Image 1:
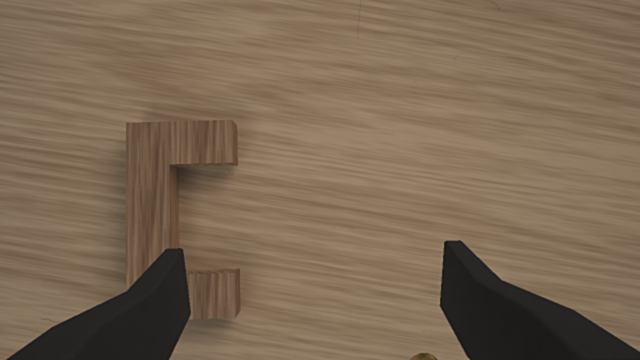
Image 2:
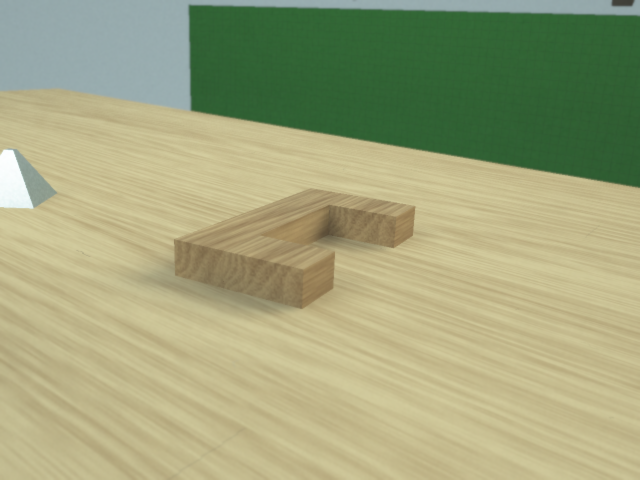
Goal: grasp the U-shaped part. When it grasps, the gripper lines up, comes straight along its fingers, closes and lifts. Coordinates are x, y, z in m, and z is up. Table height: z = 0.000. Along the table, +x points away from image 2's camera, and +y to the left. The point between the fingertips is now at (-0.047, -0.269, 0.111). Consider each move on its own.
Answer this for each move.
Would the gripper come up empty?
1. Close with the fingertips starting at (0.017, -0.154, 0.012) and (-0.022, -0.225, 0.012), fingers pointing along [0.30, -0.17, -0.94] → Yes.
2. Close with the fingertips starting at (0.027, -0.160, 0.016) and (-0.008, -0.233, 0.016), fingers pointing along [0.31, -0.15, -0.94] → No.
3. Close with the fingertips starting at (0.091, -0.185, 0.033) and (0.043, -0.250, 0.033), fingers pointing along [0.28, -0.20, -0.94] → Yes.
